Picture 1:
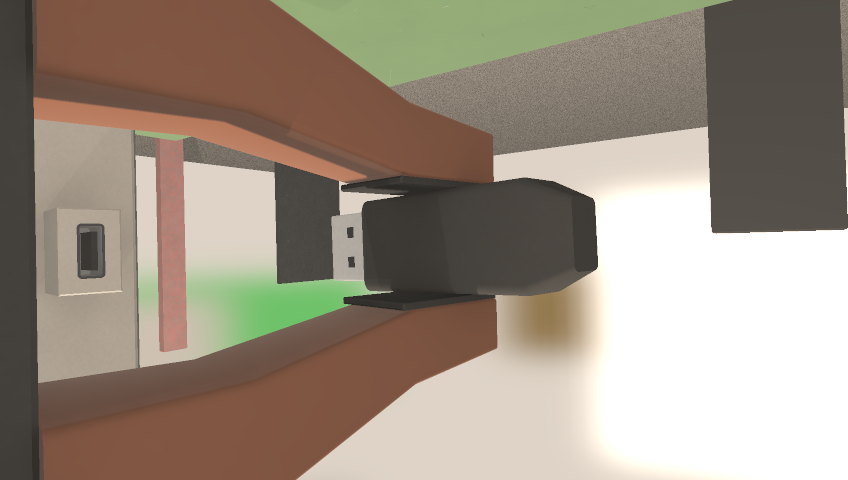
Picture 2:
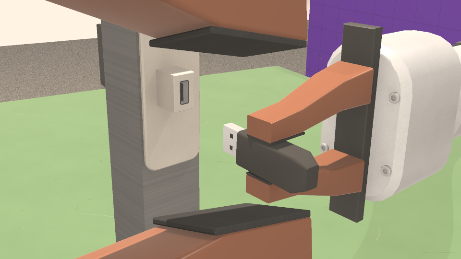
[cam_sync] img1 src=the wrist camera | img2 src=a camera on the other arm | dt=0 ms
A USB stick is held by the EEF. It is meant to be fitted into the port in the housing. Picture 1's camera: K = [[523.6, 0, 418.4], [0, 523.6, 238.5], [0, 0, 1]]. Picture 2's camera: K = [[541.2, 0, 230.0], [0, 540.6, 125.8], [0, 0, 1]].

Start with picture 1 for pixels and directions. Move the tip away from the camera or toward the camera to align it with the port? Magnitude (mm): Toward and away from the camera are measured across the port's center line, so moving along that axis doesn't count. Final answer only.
Toward, 26 mm
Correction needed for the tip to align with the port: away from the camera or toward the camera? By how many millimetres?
Toward, 26 mm
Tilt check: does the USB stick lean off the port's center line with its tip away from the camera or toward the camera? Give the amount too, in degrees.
Toward, 1 degree
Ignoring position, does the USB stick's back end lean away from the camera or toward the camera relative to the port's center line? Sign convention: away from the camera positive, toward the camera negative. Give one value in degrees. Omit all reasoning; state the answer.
1
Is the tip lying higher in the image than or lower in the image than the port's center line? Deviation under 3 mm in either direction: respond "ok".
ok
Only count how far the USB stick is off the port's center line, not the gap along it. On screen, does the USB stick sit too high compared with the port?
No
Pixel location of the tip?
(341, 248)
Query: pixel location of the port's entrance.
(91, 251)
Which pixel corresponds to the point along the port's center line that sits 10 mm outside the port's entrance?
(102, 250)
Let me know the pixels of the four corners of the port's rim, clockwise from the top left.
(79, 226), (101, 226), (102, 275), (80, 276)
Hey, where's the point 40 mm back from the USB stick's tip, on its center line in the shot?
(522, 237)
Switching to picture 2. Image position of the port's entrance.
(184, 92)
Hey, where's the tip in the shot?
(226, 136)
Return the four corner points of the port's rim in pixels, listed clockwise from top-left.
(180, 82), (187, 80), (188, 102), (181, 103)
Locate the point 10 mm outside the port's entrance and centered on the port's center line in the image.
(195, 96)
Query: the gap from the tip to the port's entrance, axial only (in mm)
67 mm
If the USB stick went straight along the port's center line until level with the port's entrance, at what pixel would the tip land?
(142, 99)
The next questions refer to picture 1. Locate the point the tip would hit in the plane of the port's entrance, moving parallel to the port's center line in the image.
(199, 251)
